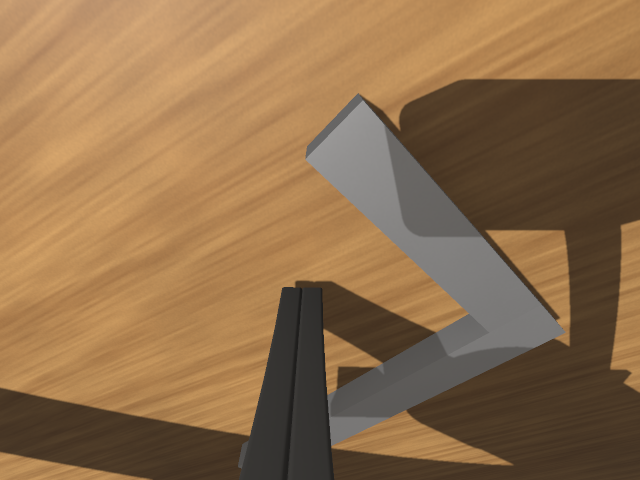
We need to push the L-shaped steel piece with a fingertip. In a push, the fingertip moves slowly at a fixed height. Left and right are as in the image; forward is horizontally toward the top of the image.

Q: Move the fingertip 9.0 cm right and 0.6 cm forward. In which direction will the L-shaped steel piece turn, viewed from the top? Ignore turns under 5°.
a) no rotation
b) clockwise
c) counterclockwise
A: b
